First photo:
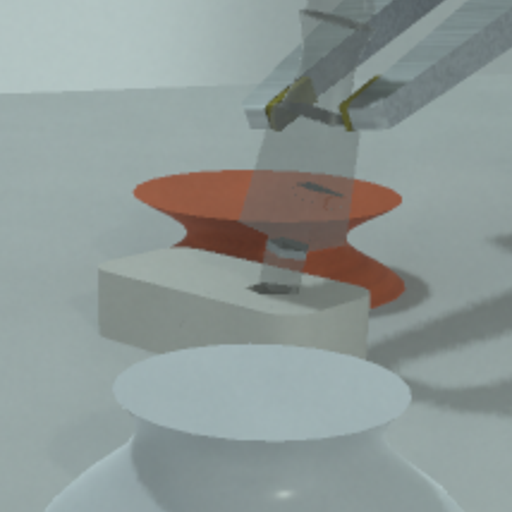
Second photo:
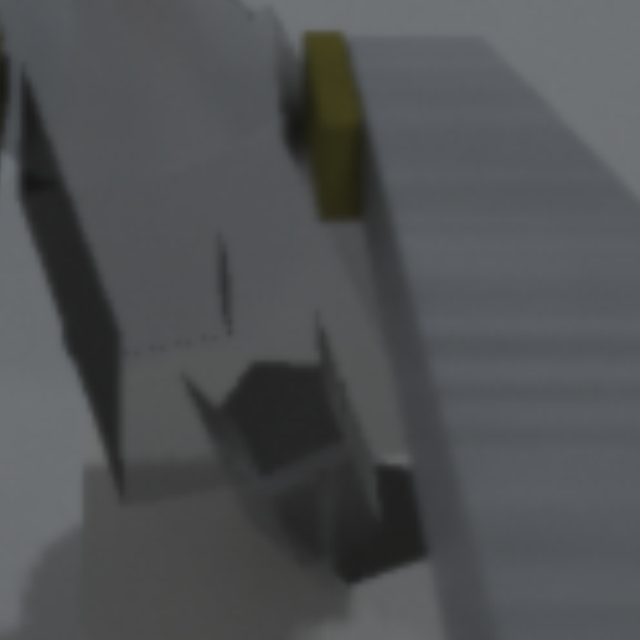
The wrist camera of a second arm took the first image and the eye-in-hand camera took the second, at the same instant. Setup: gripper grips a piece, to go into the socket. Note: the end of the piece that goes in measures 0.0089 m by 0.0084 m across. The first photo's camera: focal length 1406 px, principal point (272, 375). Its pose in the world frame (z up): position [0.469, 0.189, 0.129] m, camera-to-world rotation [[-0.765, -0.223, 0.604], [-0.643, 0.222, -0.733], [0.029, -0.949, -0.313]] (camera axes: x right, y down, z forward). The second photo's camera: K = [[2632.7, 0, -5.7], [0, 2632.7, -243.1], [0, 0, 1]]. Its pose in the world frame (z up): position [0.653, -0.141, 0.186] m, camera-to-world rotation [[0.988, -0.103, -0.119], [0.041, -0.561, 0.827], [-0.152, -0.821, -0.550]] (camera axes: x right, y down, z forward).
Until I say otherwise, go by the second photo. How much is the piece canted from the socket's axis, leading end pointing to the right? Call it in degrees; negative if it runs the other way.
10

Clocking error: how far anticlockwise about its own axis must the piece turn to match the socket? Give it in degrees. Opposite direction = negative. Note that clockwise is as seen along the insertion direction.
0

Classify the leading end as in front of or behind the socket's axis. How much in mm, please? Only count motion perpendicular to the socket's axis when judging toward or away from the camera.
0 mm

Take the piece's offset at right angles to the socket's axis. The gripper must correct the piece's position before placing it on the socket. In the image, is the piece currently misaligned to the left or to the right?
To the left

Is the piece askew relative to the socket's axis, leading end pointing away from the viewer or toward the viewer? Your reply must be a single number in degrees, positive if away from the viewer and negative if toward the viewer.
3

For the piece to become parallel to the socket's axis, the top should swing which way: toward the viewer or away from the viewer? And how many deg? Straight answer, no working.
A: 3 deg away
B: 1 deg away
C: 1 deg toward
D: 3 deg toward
A
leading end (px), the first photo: (280, 287)
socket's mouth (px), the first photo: (270, 288)
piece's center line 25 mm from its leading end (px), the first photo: (305, 171)
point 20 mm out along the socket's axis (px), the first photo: (273, 194)
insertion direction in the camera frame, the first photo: [-0.03, 0.95, 0.31]
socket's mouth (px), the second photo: (368, 516)
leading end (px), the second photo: (319, 508)
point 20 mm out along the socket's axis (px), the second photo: (342, 288)
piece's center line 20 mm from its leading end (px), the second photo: (231, 300)
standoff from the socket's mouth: 1 mm
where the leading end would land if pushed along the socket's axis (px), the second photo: (321, 518)
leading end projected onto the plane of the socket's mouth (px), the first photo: (280, 291)

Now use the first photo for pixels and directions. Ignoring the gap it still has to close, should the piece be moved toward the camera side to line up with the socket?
No
